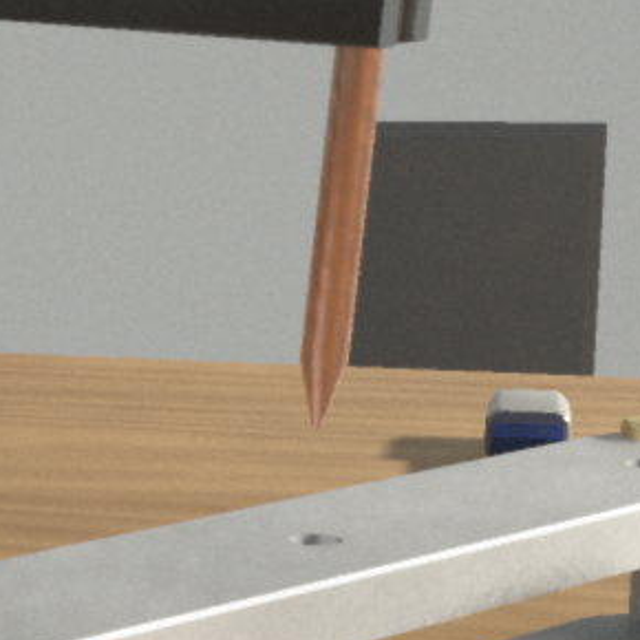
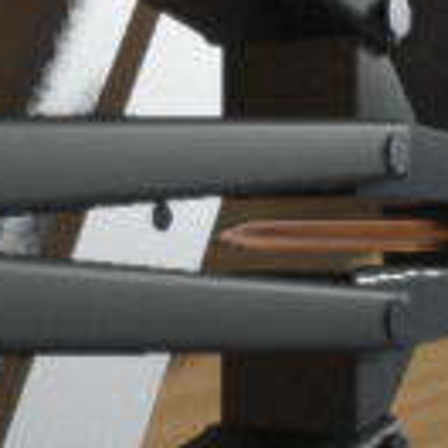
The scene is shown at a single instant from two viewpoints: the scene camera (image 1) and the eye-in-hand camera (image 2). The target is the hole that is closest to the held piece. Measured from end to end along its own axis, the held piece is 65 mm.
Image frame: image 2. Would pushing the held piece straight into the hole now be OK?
No. Tilt the held piece's back end 5° towards the camera, pivoting on its leading end. Move the held piece 3.1 mm up in the image. Then slide it straight in.
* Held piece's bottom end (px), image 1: (316,429)
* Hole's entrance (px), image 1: (315,539)
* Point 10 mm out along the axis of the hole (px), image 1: (318,439)
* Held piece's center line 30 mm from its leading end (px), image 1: (352,113)
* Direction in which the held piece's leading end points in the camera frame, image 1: [-0.05, 0.97, 0.25]
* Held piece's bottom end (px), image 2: (219,235)
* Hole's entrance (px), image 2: (161,216)
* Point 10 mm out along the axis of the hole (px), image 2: (210,215)
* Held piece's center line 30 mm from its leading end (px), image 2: (388,235)
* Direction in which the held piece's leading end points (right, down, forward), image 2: [-0.91, 0.00, 0.41]
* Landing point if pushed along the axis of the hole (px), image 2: (163,235)
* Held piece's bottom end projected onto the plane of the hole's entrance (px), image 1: (312,546)
